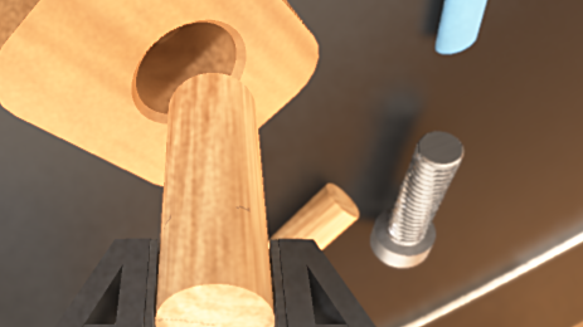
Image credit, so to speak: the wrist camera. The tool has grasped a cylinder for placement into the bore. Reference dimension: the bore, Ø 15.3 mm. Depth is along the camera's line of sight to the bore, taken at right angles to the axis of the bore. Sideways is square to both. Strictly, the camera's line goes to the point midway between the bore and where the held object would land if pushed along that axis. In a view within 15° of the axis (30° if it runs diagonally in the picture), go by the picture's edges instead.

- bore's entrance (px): (189, 75)
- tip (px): (212, 113)
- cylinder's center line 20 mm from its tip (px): (213, 210)
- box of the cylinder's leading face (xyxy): [168, 72, 256, 149]
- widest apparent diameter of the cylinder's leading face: 88 px
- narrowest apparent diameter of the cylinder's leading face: 76 px
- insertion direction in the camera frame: [-0.40, -0.81, 0.42]
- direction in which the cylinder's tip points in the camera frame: [0.00, -0.77, 0.63]
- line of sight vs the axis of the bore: 47°
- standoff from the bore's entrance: 5.9 mm
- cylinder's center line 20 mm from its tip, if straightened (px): (276, 221)
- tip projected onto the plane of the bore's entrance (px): (195, 85)

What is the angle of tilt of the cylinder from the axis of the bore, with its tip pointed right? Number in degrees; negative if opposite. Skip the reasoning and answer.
17

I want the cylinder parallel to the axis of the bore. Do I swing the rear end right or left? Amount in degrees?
17° right

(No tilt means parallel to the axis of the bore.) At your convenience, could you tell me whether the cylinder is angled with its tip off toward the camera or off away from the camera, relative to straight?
Away

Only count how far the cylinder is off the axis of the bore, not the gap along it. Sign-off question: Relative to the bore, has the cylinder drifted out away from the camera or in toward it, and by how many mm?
Out away from the camera, 2.1 mm

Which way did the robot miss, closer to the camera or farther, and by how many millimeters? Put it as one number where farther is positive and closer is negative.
+2.1 mm
